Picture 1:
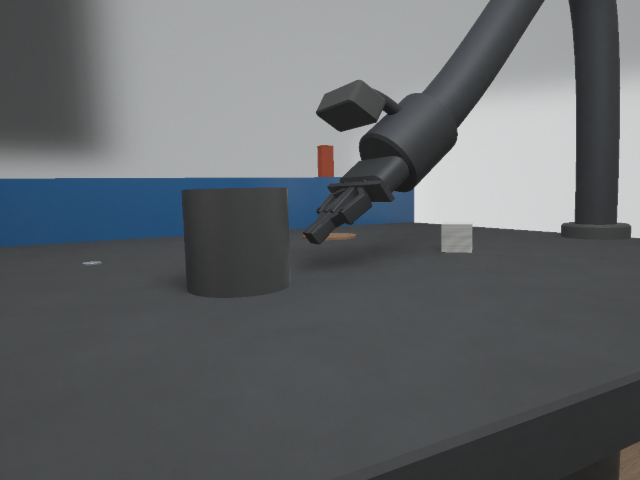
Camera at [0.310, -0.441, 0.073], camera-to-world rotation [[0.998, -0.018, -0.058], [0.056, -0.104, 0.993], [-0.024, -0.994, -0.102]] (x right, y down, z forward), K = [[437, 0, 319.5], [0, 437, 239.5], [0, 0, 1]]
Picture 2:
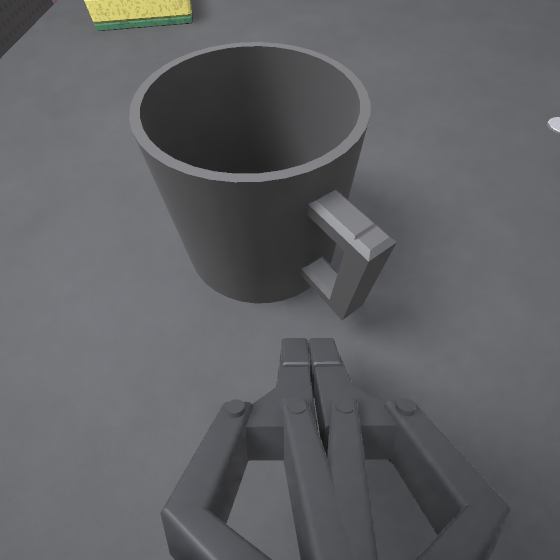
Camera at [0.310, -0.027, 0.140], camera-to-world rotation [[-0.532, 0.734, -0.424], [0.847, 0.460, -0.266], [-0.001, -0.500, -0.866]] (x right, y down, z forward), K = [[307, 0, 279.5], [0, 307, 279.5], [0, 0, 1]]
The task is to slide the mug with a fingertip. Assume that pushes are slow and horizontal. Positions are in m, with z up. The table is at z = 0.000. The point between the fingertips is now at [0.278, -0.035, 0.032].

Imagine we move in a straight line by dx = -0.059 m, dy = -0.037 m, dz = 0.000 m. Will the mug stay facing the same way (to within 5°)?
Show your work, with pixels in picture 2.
The push goes from [307, 354] to [300, 207].
In picture 2, it goes mostly up.
The center of mass is at [265, 203].
The push's line passes right of the center of mass.
Pushing up, right of the center of mass, turns it counterclockwise.
Answer: No.

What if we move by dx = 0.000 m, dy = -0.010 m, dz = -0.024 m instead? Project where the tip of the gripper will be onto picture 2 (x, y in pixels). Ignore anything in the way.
[282, 358]

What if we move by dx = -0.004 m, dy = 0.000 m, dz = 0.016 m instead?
[317, 329]

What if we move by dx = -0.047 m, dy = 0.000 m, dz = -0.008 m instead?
[358, 271]

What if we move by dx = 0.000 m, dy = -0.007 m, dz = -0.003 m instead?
[289, 346]

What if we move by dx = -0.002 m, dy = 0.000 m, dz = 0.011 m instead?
[313, 339]

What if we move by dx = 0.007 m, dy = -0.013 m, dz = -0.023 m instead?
[269, 368]

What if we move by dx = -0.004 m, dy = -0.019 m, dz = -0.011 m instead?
[269, 329]
